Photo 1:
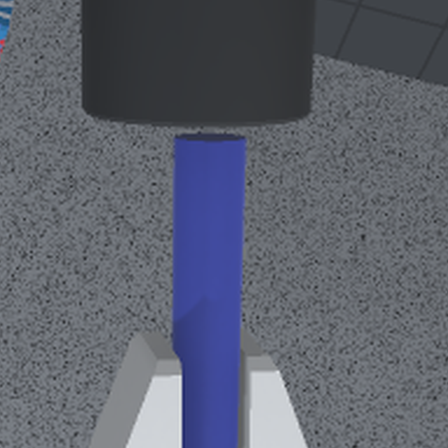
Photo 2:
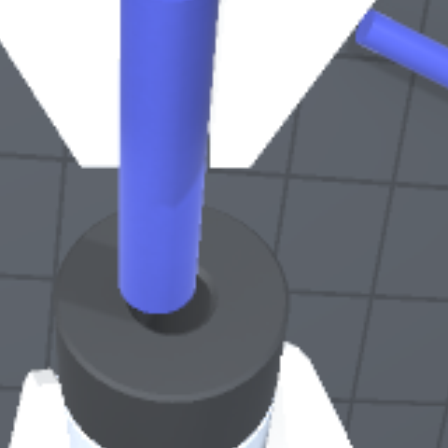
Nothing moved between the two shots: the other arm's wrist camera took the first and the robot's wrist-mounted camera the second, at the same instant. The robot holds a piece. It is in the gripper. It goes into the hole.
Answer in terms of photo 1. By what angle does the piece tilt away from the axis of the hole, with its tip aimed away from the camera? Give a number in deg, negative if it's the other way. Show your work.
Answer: Tip at (210, 137)
20 mm back along its center line: (205, 363)
If it were straight, that would be at (204, 362)
The difference has a component of 1.3 px toward the camera
At about 3.17 px/mm, that's 1.3 / 3.17 = 0.4 mm
Its back end leans asin(0.4 / 20) = 1° that way, so its tip points away from the camera
Final answer: +1
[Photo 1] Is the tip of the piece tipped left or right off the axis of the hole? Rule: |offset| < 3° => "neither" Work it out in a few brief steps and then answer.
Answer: Tip at (210, 137)
20 mm back along its center line: (205, 363)
If it were straight, that would be at (204, 362)
The difference has a component of 0.8 px right
At about 10.82 px/mm, that's 0.8 / 10.82 = 0.1 mm
Its back end leans asin(0.1 / 20) = 0° that way
Final answer: neither
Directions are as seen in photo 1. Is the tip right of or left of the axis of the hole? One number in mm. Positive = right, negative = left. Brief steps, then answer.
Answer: Tip at (210, 137), hole at (196, 113)
Gap along the axis ≈ 2.0 mm
Pushed straight in, it lands at (210, 113)
Its miss has a component of 14.1 px right
Scale that way ≈ 11.69 px/mm
Offset = 14.1 / 11.69 = 1.2 mm
Final answer: +1.2
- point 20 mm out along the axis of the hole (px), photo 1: (192, 342)
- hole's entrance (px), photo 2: (171, 296)
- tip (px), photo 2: (157, 280)
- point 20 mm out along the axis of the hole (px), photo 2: (181, 122)
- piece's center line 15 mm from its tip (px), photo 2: (162, 155)
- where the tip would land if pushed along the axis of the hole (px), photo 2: (156, 295)
